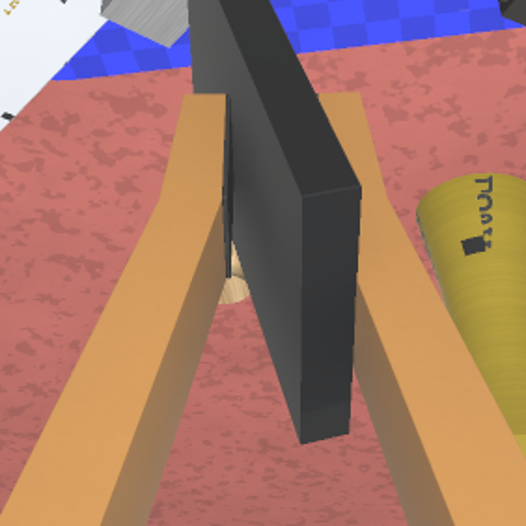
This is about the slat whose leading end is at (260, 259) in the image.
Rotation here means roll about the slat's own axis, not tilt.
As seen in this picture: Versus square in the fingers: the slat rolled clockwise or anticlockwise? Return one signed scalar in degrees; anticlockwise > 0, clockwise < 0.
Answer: +14
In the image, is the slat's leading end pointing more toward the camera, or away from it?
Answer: away
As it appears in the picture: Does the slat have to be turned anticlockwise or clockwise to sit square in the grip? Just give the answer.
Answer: clockwise
